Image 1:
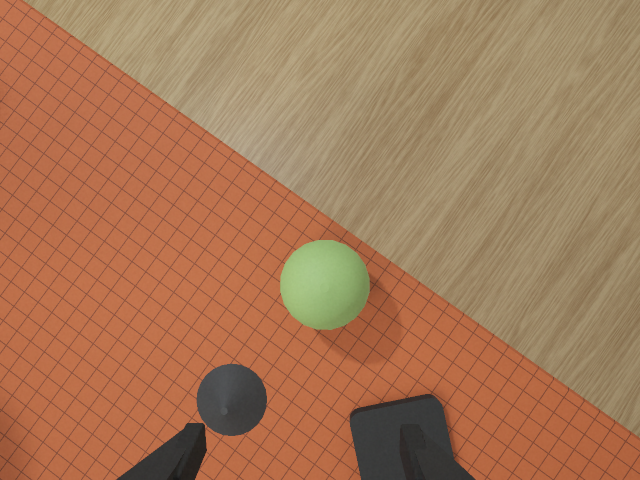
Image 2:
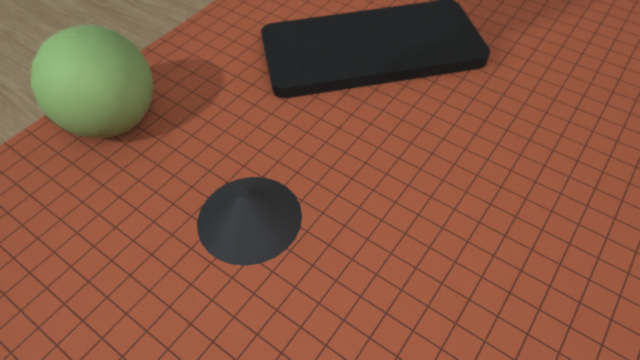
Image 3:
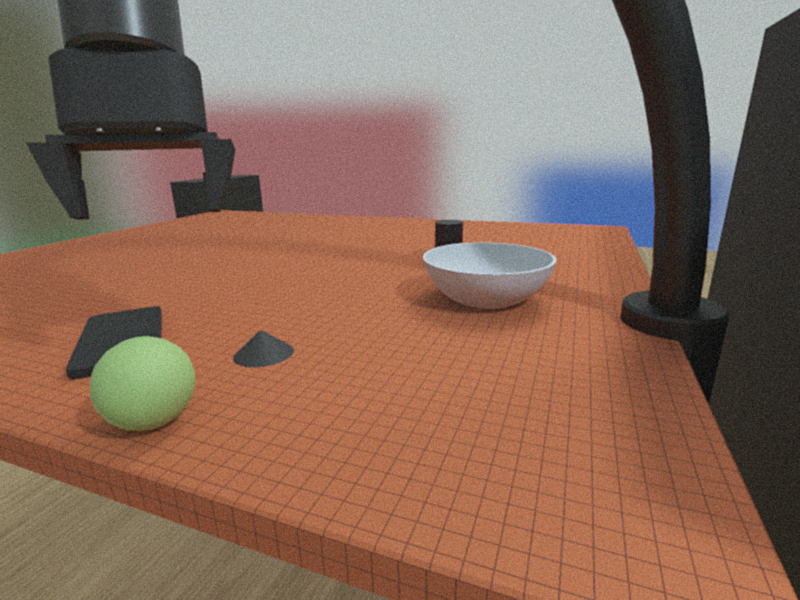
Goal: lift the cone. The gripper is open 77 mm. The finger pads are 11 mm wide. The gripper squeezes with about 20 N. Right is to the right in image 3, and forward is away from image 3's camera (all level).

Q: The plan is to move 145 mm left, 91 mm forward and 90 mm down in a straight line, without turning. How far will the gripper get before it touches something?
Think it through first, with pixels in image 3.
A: Path of the gripper's tip: [148, 214] to [66, 298]
Height above the table: 130 mm to 40 mm
Nothing is in the way.
Answer: All the way
